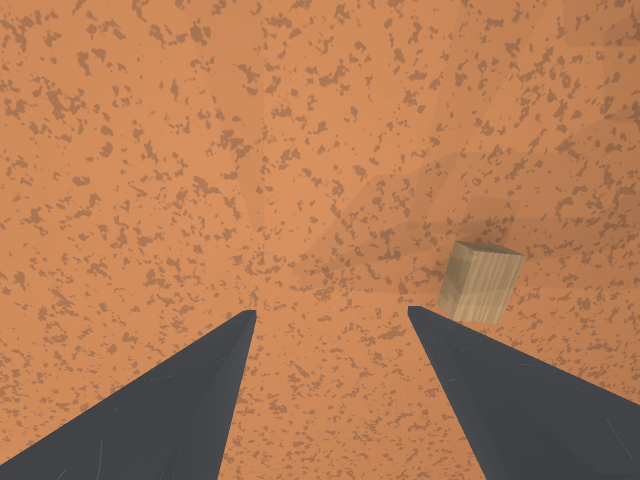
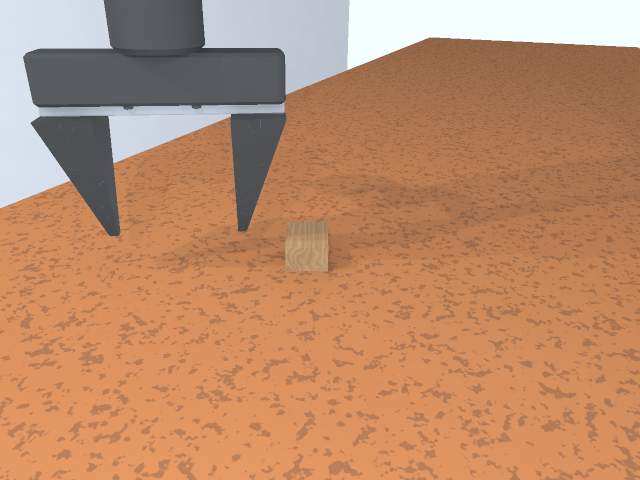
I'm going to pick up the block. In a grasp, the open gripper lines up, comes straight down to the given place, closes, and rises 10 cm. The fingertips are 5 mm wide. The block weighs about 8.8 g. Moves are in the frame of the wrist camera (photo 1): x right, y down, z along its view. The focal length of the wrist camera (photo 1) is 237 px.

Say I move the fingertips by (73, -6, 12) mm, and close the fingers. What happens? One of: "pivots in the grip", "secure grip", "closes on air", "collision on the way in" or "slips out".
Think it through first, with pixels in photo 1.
Open fingertips: (411, 293) and (544, 290)
Their height above the table: 13 mm
Way in: clear.
The fingers overlap it by 3 mm from their tips.
Width at the pads: 25 mm
Once gripped, the pads press on it about 5° from head-on.
Weight: about 8.8 g
Center of mass: (476, 281), 3 mm horizontally from the middle of where it's gripped
The pads can hold that.
Answer: secure grip
